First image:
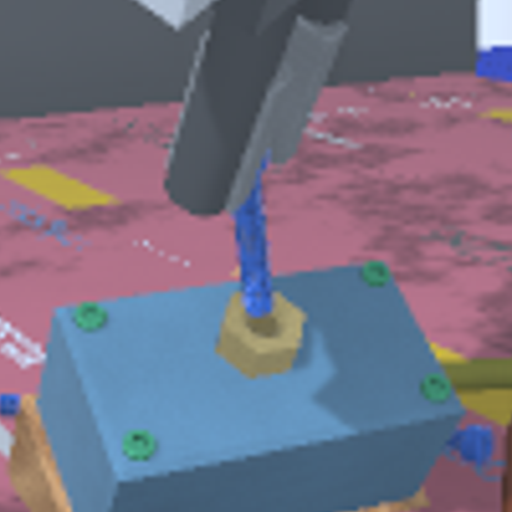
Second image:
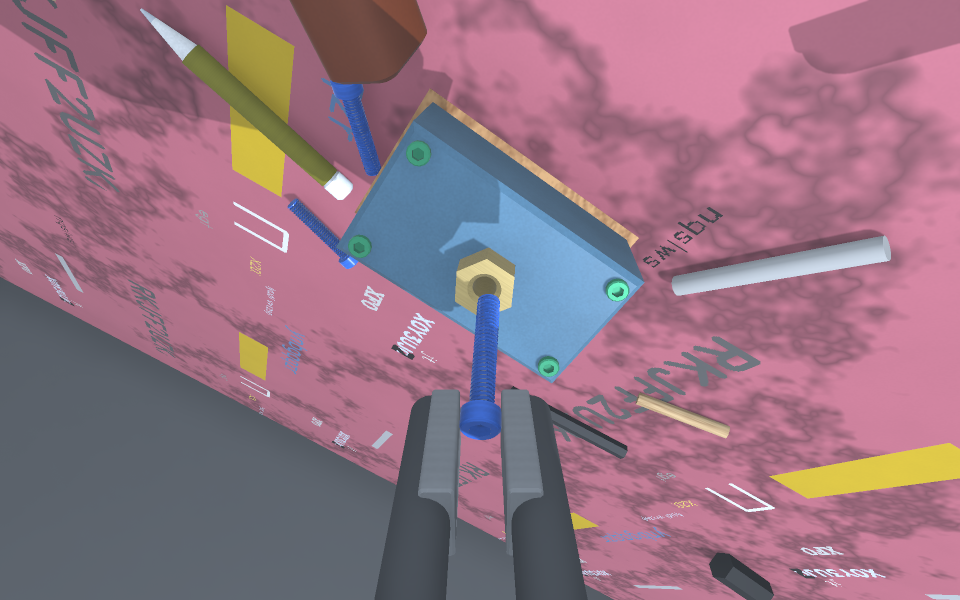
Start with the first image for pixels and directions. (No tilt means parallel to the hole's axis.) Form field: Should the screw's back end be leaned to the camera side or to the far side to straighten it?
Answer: The back end should be leaned 7° to the camera side.

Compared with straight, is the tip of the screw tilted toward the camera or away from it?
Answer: The tip is tilted 7° toward the camera.

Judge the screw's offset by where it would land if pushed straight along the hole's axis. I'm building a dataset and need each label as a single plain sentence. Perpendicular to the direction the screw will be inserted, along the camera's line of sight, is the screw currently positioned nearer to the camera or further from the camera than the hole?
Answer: It is positioned nearer to the camera.

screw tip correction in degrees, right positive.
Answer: -21

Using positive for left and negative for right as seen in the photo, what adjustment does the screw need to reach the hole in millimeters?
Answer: -1.8 mm

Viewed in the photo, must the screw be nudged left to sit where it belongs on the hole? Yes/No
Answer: No

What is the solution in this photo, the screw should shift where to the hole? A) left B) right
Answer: B
